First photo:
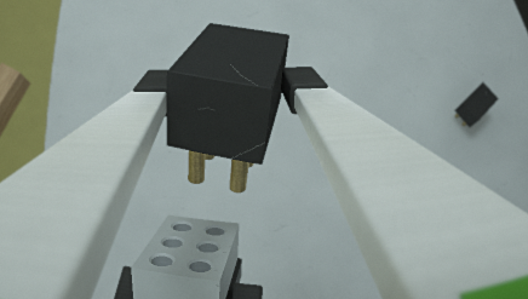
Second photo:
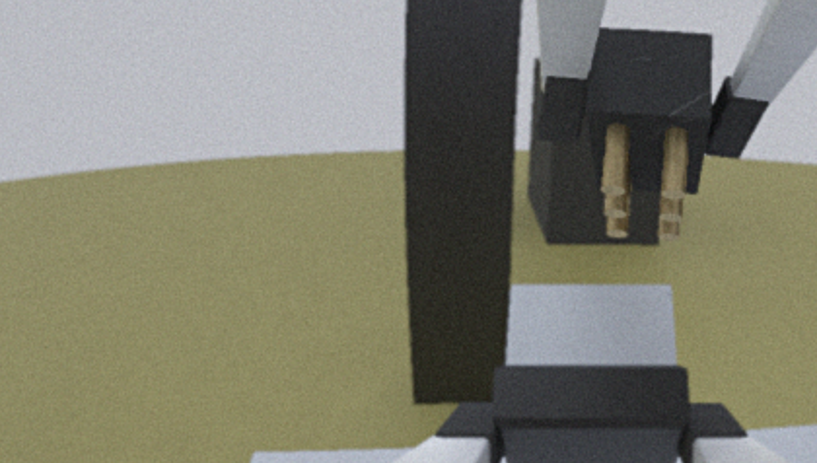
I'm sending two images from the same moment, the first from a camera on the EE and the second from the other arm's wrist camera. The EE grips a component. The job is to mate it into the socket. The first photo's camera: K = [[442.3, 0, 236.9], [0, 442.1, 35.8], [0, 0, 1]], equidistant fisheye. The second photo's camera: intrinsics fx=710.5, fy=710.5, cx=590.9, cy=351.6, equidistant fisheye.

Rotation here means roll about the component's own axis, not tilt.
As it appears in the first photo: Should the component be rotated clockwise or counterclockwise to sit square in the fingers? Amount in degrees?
counterclockwise, 14°

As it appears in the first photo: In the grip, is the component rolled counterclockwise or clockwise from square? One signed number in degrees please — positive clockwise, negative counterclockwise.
14

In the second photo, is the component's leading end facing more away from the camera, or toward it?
toward

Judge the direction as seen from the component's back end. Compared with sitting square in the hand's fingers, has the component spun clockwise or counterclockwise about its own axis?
clockwise
